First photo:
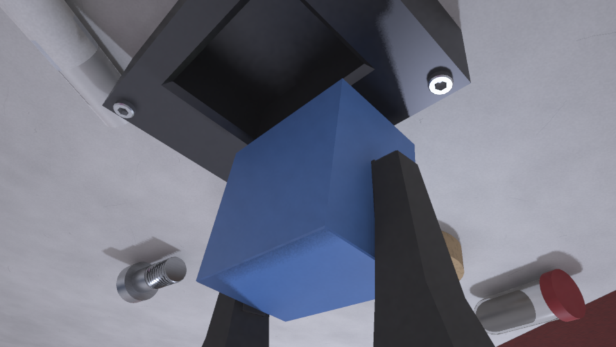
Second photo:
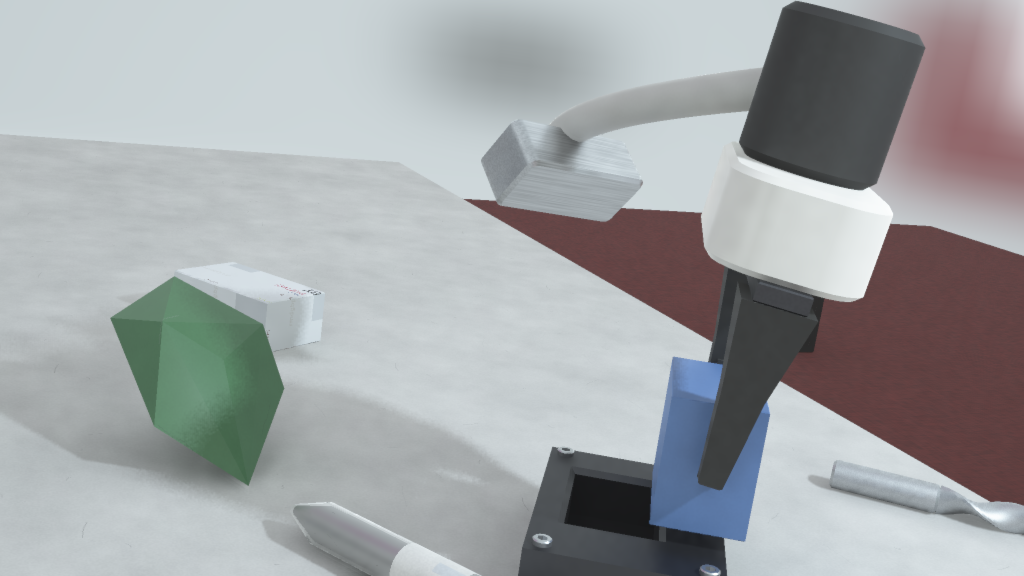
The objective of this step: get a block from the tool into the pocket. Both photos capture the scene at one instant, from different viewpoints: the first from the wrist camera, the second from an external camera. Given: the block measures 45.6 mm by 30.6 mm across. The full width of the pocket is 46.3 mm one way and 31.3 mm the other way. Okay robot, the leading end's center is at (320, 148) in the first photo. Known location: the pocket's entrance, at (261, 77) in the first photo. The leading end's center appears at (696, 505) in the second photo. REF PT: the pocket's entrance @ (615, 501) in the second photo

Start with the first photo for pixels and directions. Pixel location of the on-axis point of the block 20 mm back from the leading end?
(312, 202)
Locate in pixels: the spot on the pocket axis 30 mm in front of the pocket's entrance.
(235, 160)
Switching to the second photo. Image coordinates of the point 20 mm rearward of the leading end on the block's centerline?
(706, 450)
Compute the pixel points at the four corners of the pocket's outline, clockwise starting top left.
(576, 468), (661, 484), (659, 538), (564, 520)
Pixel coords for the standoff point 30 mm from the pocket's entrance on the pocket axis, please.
(629, 419)
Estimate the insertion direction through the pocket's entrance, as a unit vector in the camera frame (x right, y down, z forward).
[-0.13, 0.96, 0.24]
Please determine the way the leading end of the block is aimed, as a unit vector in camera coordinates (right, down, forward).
[-0.13, 0.96, 0.24]
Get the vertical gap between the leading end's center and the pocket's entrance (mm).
5.1
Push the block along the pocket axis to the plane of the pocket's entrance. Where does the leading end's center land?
(693, 519)
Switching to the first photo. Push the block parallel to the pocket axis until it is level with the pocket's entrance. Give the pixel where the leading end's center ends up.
(322, 136)
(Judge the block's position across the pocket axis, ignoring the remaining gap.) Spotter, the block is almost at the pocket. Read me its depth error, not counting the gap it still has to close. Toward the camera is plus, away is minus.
-17.1 mm
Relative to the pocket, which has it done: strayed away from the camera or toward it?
away
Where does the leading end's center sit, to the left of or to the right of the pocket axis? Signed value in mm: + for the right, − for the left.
20.9
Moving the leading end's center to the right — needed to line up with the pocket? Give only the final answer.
no
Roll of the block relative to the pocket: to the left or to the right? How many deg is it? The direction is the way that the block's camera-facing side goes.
0°
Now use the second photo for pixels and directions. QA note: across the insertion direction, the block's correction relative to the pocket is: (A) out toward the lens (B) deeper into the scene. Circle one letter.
B
